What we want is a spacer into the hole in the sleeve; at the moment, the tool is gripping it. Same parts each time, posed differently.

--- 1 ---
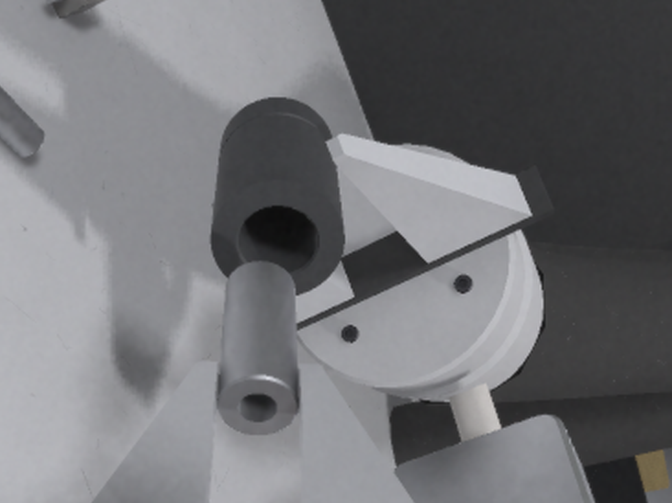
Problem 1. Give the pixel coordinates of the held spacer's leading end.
(260,291)

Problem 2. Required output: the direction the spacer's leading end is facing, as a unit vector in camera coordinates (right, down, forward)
[0.00, -0.70, 0.72]

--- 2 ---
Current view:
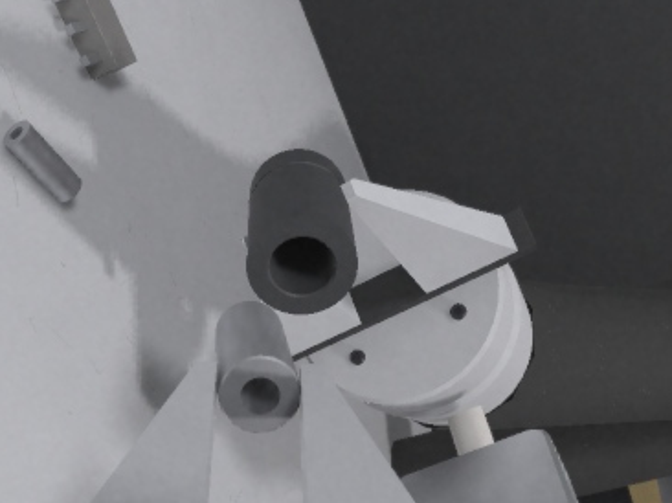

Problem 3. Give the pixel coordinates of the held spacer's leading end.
(249,333)

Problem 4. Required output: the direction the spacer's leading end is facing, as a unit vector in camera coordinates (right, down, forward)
[-0.08, -0.41, 0.91]

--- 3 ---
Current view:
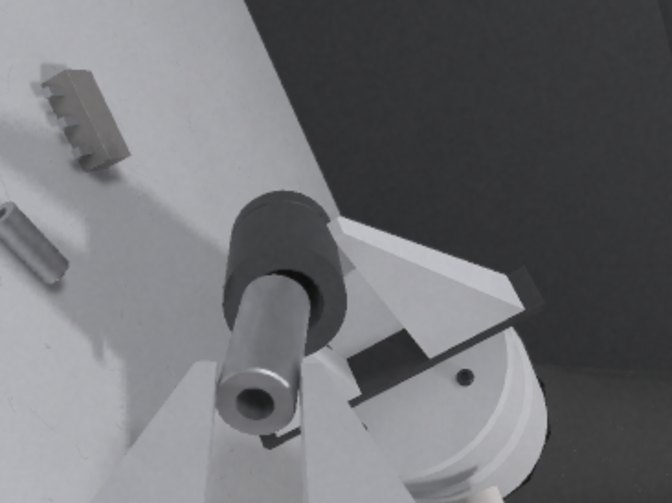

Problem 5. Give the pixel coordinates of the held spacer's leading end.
(275,306)

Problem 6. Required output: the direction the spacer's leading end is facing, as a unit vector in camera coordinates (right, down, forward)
[0.10, -0.60, 0.79]

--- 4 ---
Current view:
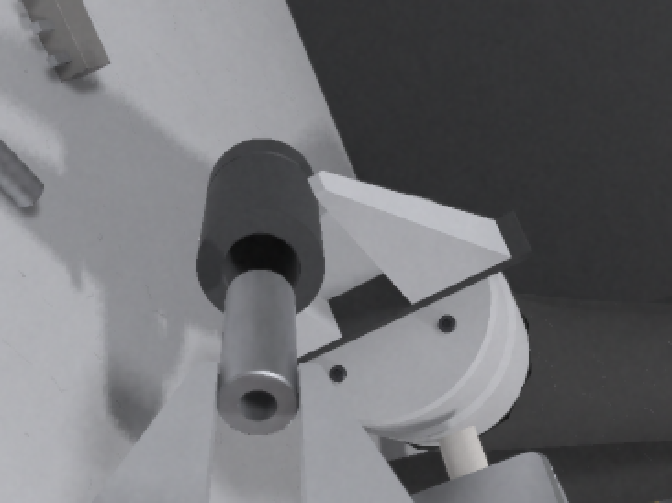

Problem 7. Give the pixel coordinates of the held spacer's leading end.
(260,300)

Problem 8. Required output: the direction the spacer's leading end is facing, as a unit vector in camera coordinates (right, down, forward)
[0.00, -0.64, 0.77]

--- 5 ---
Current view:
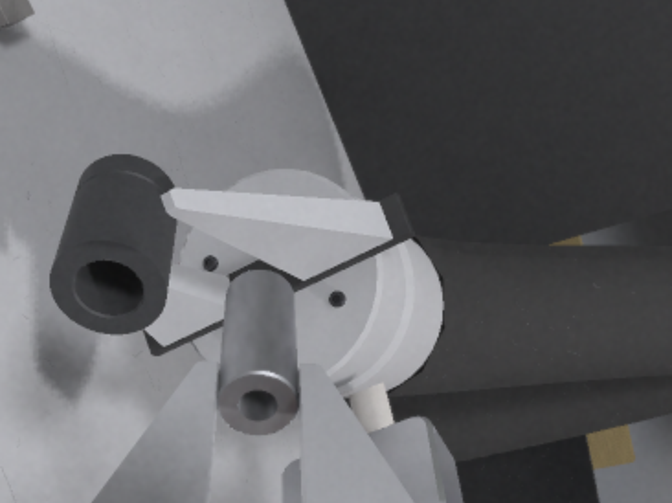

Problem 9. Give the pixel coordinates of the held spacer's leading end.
(260,300)

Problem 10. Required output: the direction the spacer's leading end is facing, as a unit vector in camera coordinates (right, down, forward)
[0.00, -0.64, 0.77]

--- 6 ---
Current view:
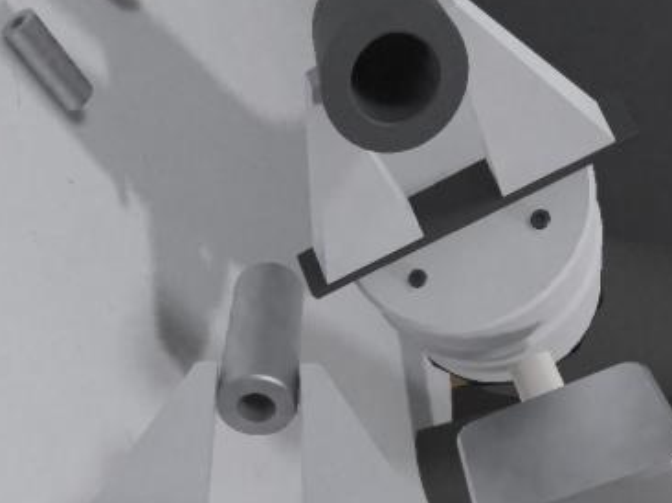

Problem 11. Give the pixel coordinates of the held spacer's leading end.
(269,292)

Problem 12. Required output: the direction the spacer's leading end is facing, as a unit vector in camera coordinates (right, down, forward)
[0.06, -0.69, 0.72]

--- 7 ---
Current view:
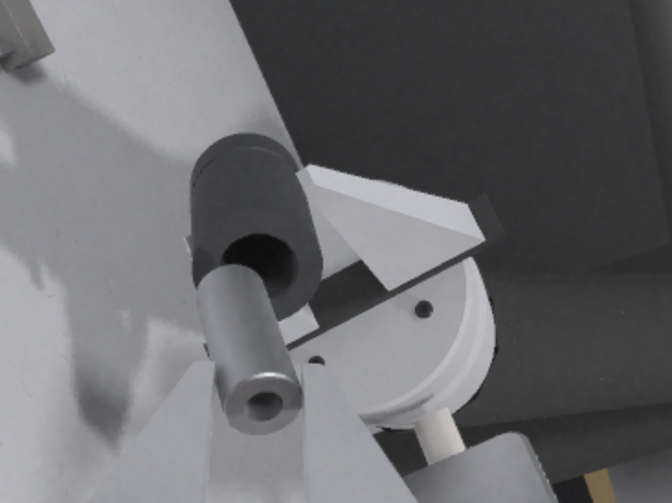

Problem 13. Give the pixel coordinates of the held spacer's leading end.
(230,295)

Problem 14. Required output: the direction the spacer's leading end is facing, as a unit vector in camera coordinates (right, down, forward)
[-0.21, -0.67, 0.71]

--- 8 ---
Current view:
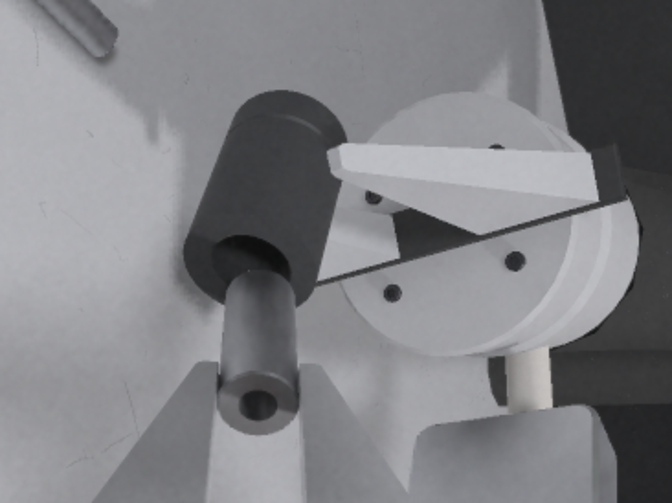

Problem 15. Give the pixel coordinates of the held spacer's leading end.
(260,300)

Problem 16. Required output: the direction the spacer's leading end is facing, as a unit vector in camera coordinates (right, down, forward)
[0.00, -0.64, 0.77]
